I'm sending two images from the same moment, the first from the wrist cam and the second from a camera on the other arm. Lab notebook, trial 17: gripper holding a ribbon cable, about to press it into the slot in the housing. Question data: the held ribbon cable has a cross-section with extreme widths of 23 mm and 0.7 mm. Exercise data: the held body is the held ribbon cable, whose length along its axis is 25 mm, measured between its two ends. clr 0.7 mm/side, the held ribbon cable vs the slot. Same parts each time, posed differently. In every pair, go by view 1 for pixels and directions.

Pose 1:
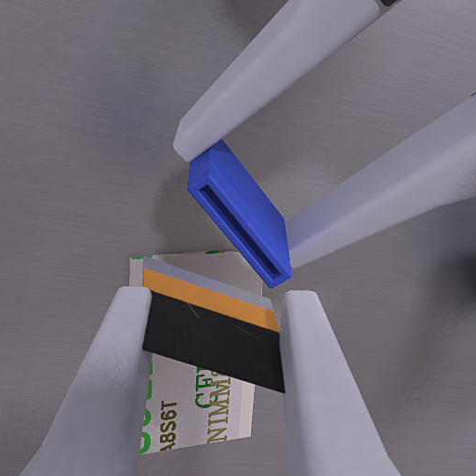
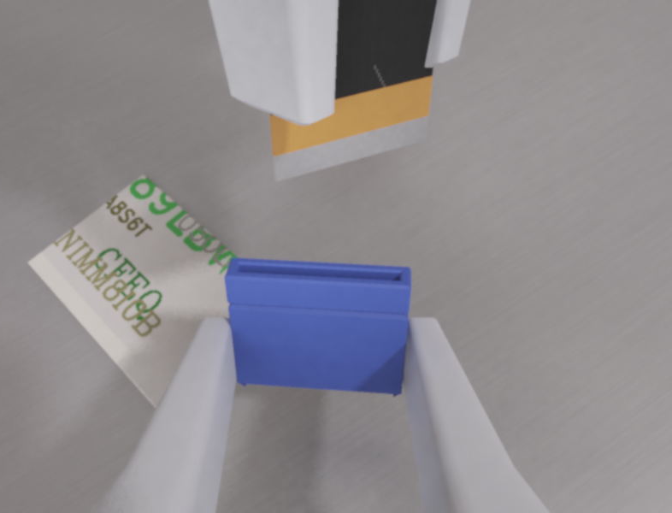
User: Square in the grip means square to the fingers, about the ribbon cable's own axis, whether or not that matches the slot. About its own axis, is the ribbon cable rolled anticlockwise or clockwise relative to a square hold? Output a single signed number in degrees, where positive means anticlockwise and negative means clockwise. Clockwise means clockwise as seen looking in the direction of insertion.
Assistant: -23
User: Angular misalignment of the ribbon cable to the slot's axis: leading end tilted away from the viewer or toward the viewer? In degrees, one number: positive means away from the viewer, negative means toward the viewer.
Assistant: 4
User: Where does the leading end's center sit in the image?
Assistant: [208, 279]
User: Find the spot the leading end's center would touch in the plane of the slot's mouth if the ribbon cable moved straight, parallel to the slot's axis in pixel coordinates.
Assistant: [210, 228]

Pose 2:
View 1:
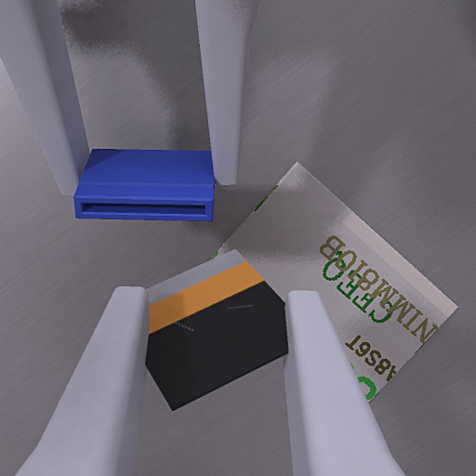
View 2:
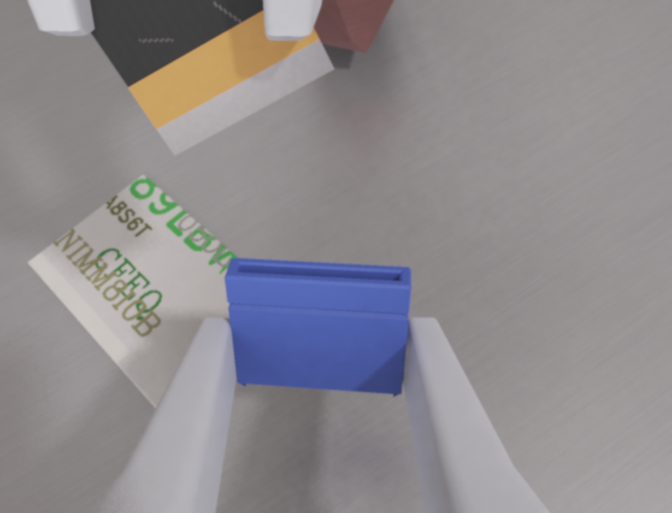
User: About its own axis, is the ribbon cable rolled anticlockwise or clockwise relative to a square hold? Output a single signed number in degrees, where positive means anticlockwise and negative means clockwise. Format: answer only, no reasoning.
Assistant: 12
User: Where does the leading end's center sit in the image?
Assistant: [174, 277]
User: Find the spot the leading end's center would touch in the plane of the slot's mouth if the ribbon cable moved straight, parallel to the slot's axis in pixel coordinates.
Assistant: [183, 203]

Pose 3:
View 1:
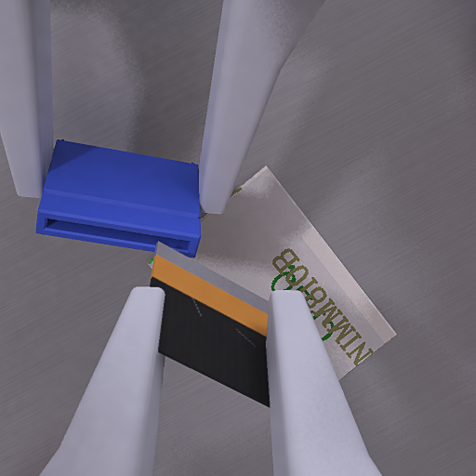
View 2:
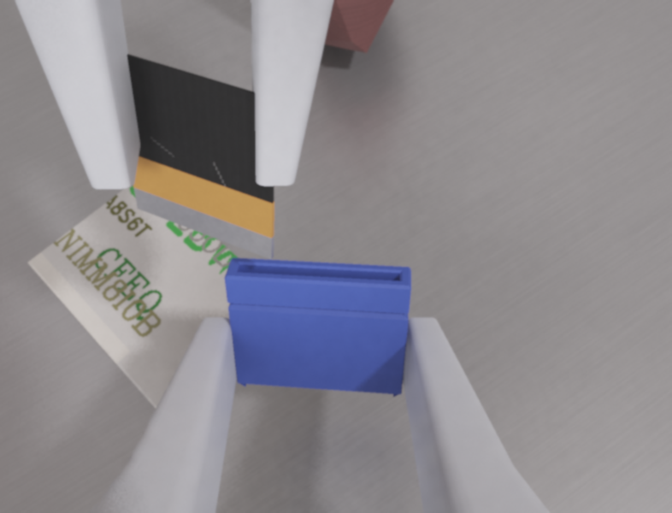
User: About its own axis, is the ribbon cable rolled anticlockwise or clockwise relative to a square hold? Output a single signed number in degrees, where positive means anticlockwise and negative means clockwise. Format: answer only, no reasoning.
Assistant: -32
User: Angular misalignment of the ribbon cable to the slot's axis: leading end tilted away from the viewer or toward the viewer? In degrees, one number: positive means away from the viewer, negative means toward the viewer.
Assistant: 7
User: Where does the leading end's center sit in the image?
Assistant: [216, 274]
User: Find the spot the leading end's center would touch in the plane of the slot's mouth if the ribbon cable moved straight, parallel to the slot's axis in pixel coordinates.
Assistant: [215, 252]

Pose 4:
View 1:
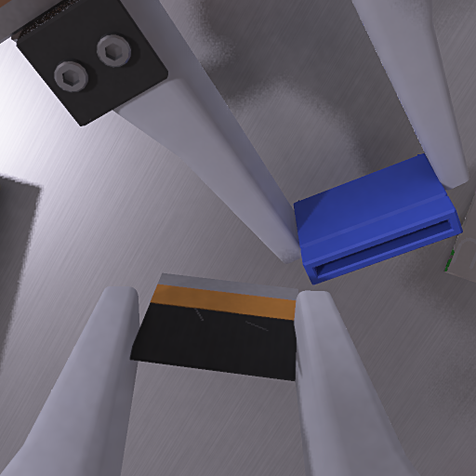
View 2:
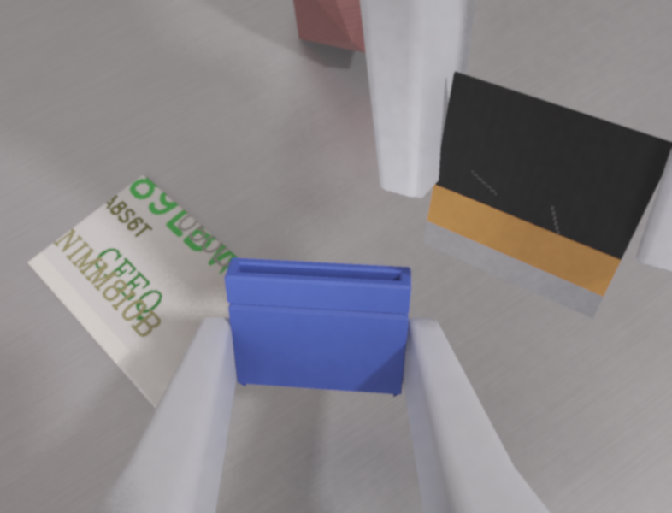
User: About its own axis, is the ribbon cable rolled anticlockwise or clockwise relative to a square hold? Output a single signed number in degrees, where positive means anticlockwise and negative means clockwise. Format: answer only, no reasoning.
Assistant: -3
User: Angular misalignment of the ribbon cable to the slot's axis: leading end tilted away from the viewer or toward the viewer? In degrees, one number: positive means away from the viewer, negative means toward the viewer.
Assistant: 8
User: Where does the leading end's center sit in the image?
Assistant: [229, 282]
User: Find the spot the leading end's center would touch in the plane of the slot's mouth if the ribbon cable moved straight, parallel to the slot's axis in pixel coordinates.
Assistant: [229, 257]

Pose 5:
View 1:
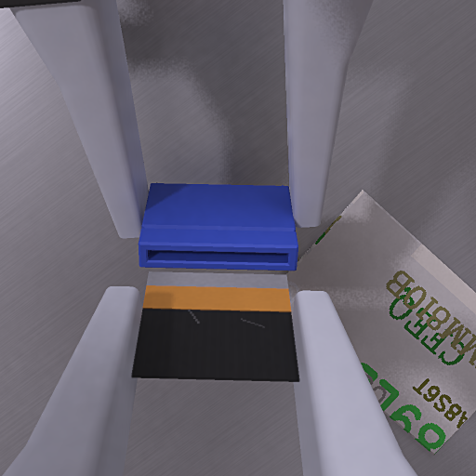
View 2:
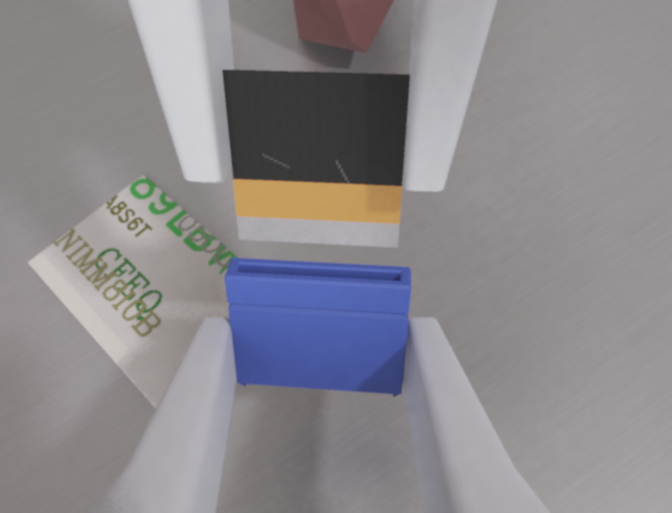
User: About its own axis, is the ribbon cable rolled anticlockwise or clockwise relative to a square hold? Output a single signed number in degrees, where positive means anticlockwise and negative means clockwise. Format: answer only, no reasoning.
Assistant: 0
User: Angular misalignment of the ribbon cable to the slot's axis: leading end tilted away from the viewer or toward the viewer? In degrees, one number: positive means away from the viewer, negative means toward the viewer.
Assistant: 0
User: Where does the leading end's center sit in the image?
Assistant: [217, 274]
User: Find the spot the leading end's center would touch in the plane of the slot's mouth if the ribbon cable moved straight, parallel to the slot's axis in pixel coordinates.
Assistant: [218, 257]

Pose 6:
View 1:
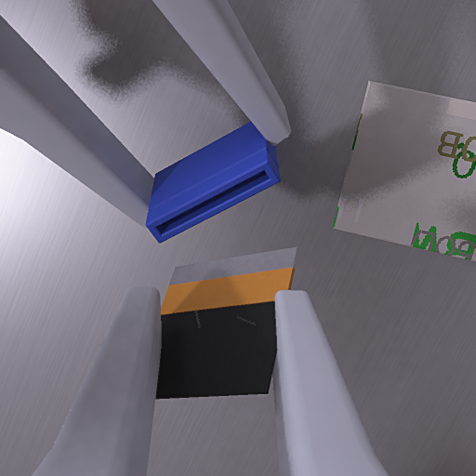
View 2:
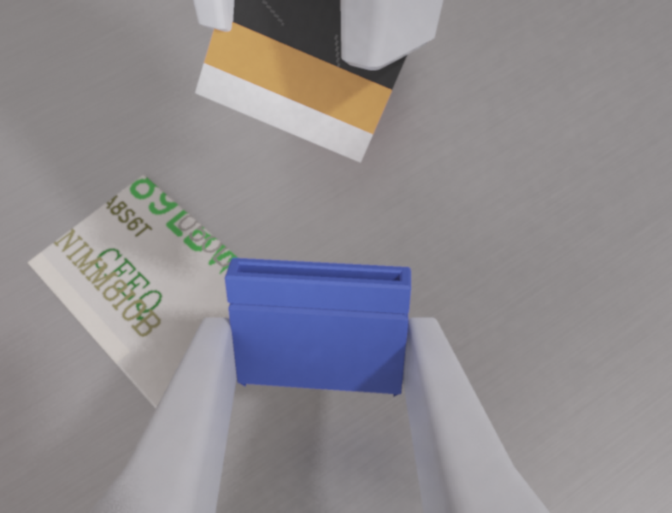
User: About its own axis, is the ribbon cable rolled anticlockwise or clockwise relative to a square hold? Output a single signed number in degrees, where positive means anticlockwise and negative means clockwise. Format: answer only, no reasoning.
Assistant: 30
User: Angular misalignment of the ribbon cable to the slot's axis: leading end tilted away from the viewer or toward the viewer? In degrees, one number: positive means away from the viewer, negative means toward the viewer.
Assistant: -20
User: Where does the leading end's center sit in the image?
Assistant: [234, 258]
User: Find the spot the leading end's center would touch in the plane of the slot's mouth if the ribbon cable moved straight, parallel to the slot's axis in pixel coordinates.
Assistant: [233, 192]
